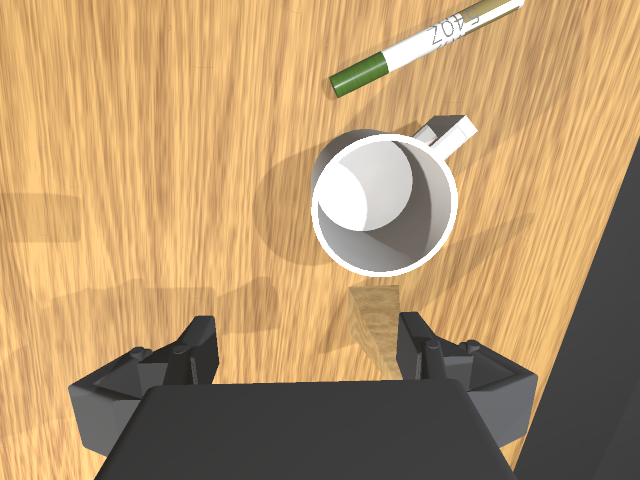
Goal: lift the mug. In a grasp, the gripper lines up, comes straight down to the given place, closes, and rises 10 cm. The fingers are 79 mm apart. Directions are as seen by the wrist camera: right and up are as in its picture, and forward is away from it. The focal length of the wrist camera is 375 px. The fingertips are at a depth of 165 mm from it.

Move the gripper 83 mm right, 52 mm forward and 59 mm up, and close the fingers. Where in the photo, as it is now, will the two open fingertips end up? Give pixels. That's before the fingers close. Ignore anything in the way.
[385, 213] and [521, 211]

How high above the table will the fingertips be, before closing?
95 mm

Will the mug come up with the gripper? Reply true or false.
false

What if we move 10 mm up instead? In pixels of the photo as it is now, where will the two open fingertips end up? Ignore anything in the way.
[217, 316] and [397, 313]

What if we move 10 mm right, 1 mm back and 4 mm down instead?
[240, 349] and [421, 345]

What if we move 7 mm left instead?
[201, 340] and [381, 336]

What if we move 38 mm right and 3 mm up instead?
[303, 334] and [482, 330]
